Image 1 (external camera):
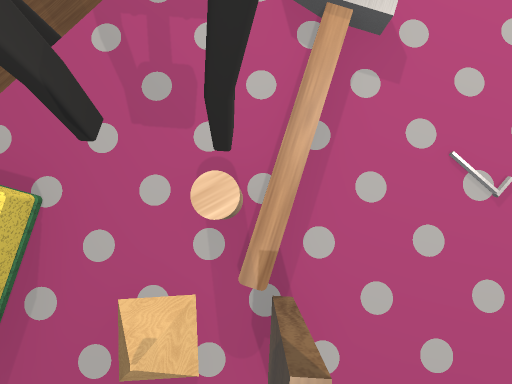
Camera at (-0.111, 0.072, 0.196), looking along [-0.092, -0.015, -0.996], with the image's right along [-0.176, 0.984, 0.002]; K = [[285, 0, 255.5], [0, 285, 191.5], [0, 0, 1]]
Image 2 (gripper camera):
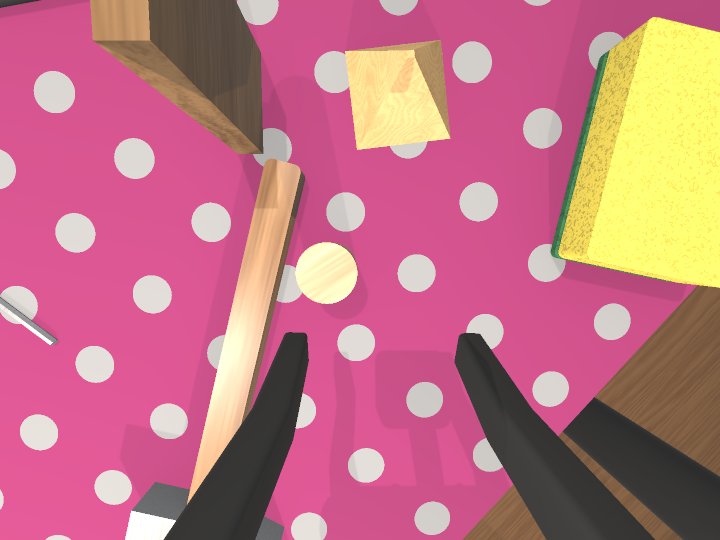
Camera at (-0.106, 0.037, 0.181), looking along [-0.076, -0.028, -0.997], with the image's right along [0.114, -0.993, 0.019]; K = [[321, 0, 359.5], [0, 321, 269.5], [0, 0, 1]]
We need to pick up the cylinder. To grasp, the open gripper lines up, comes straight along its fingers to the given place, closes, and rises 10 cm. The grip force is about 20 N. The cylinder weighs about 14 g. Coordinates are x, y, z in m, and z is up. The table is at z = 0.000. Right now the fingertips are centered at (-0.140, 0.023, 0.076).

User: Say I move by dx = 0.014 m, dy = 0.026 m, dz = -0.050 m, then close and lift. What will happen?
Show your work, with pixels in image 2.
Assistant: Open fingertips: (273, 281) and (376, 282)
Their height above the table: 0.026 m
Way in: clear.
The fingers overlap it by 0.016 m from their tips.
Width at the pads: 0.026 m
Once gripped, the pads press on it about 5° from head-on.
Weight: about 14 g
Center of mass: (329, 269)
The pads can hold that.
Answer: It's held firmly, and lifts cleanly.

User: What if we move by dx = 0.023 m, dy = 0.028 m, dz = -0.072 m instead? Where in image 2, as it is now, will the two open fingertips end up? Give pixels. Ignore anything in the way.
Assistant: (279, 261) and (370, 261)

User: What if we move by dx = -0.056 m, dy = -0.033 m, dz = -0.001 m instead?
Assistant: (384, 511) and (523, 510)

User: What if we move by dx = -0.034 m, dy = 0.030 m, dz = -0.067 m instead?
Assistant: (263, 363) and (355, 363)

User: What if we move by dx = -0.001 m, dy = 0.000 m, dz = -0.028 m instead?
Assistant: (317, 330) and (435, 331)

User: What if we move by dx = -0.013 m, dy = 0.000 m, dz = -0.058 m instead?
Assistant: (321, 337) and (417, 337)

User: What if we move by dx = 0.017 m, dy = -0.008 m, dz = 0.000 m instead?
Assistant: (335, 302) and (485, 303)

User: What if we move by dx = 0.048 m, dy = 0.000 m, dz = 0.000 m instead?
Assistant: (323, 203) and (476, 205)
